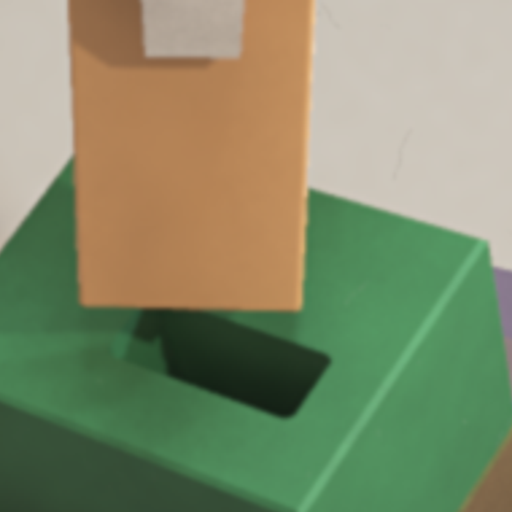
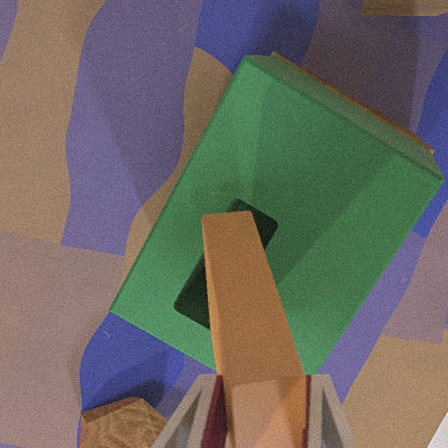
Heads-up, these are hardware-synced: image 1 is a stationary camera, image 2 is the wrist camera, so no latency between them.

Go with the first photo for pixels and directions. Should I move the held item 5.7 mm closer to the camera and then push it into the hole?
Not yet. Swing the held item's rear end 17° left and 14° closer to the camera, pivoting on its tip. Turn it 31° clockwise, as seen from its rear end. Then make that move, and push it straight in.
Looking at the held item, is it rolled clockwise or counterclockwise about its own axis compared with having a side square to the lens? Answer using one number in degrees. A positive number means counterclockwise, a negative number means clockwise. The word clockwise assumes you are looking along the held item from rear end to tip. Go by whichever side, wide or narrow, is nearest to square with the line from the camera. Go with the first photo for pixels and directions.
-4
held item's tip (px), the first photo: (191, 288)
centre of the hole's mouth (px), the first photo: (217, 354)
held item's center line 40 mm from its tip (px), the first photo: (192, 103)
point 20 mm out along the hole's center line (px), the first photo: (195, 292)
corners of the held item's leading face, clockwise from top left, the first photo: (87, 266), (303, 271), (300, 311), (79, 306)
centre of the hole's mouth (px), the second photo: (224, 266)
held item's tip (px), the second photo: (230, 275)
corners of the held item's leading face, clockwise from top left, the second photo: (201, 214), (251, 210), (256, 329), (211, 335)
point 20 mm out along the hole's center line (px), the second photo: (210, 286)
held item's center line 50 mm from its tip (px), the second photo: (252, 376)
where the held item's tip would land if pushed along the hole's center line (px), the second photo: (240, 261)
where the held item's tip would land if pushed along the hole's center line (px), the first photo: (208, 335)
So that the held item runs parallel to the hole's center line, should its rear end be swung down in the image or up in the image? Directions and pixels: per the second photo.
up
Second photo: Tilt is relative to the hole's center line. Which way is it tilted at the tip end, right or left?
left
